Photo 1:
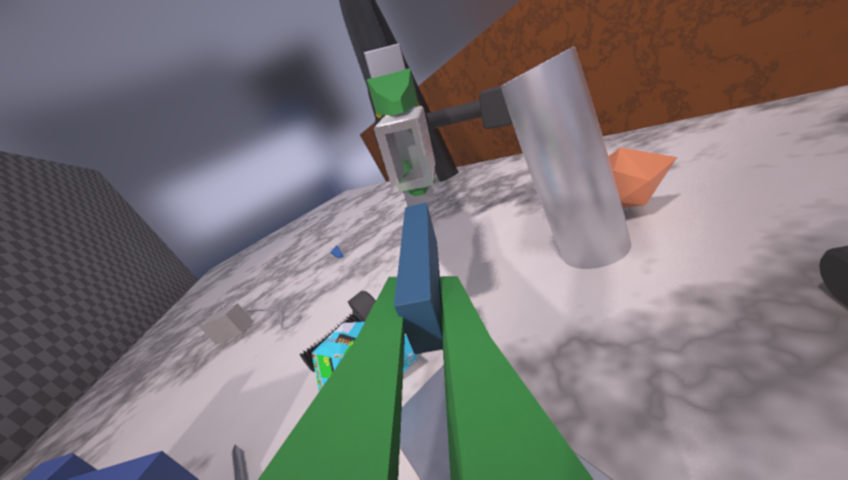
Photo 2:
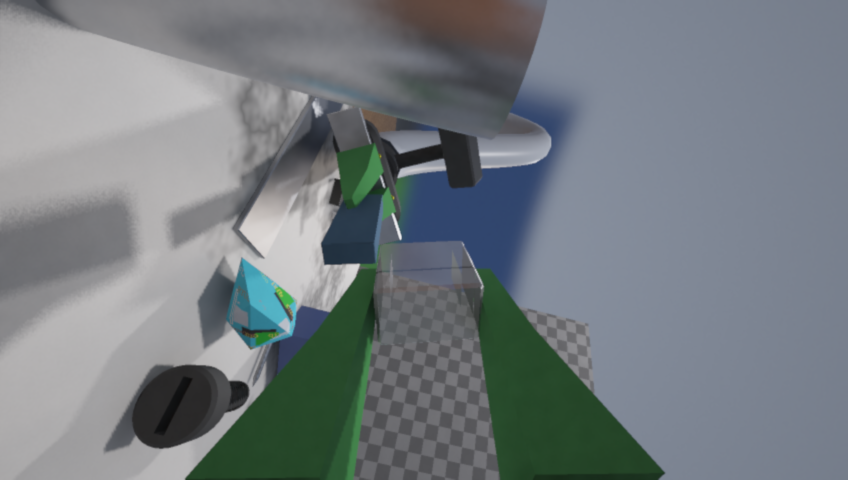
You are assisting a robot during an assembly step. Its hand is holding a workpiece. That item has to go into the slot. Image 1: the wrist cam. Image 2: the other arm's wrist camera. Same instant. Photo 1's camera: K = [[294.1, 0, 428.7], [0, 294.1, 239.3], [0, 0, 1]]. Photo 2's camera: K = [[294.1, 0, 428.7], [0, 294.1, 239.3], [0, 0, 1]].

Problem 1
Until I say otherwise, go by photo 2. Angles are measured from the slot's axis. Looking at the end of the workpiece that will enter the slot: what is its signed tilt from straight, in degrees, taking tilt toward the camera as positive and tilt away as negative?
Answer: -4°

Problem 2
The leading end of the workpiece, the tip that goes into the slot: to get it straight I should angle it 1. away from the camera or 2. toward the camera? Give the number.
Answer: 2

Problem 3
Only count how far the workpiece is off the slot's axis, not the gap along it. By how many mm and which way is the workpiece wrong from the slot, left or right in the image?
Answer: 31.0 mm left
